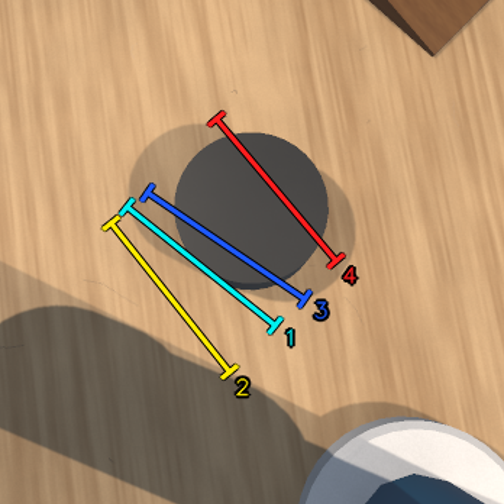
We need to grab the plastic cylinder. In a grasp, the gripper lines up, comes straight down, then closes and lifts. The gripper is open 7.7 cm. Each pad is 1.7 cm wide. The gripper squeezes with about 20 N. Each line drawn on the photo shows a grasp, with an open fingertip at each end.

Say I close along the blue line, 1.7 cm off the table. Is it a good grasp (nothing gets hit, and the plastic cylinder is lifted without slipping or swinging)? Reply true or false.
true
